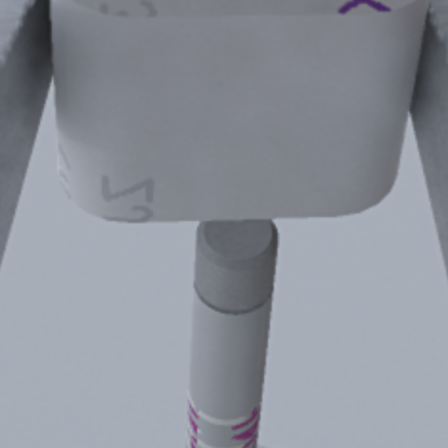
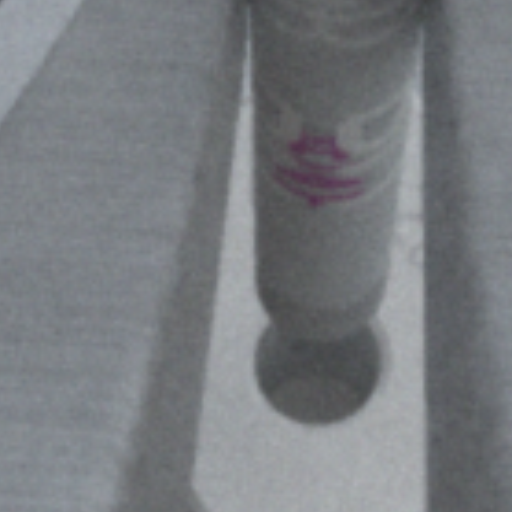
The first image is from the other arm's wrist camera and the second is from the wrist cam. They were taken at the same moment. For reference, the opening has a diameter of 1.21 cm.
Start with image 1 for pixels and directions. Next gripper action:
It's lined up and straight, so guide it straight in.
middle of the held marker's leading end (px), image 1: (237, 231)
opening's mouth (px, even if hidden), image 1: (248, 106)
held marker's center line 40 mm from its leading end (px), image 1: (225, 399)
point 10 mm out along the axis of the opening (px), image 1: (243, 160)
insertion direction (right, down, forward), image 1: [0.07, -0.78, -0.63]
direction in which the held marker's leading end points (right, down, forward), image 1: [0.07, -0.78, -0.63]
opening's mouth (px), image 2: (317, 359)
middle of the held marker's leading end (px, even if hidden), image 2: (320, 279)
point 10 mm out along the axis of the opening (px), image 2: (319, 329)
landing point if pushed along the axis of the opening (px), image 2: (316, 357)
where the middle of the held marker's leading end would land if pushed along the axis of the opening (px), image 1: (247, 104)
